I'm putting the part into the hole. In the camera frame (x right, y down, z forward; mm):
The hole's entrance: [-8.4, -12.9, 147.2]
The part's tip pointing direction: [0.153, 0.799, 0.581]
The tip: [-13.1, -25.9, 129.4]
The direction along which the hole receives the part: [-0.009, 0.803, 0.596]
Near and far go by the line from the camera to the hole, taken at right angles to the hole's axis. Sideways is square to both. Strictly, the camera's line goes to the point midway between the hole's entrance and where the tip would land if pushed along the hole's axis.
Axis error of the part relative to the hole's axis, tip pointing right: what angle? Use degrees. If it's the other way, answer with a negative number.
9
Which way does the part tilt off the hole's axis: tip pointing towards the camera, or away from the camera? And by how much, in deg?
1° towards
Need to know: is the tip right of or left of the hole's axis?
Left
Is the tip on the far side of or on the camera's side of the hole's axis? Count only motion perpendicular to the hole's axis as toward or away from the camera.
Camera's side
